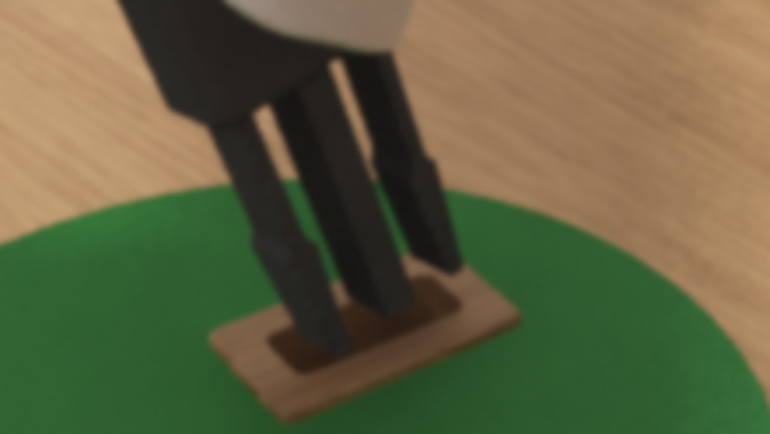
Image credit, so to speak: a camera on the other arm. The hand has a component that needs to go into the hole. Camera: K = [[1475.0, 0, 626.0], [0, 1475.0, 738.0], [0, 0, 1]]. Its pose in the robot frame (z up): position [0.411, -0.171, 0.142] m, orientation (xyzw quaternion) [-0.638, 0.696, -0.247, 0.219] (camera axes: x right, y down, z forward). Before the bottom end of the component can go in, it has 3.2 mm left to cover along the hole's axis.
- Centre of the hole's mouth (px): (366, 322)
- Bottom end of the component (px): (383, 302)
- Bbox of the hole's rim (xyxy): [260, 270, 469, 378]
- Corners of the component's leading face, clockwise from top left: (299, 337), (423, 247), (465, 267), (340, 360)
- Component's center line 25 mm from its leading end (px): (301, 92)
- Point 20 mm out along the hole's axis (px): (341, 160)
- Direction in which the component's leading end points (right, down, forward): [0.20, 0.61, 0.77]
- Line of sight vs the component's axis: 58.2°
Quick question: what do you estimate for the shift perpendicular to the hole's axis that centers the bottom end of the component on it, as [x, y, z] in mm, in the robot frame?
[0.9, 2.3, 0.0]
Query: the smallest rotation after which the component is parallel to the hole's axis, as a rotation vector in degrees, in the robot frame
[12, -1, 0]
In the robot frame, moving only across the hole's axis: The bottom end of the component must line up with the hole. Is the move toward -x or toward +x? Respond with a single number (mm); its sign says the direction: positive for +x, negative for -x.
1
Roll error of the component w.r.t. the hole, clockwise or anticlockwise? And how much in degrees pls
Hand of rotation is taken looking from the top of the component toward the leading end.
Anticlockwise, 8.4°
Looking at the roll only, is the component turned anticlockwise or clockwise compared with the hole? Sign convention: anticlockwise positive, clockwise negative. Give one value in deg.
8.4
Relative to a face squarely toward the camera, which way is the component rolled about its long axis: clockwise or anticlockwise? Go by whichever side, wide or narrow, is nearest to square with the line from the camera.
Anticlockwise
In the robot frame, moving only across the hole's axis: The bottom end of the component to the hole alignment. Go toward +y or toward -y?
+y
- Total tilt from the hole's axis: 12.1°
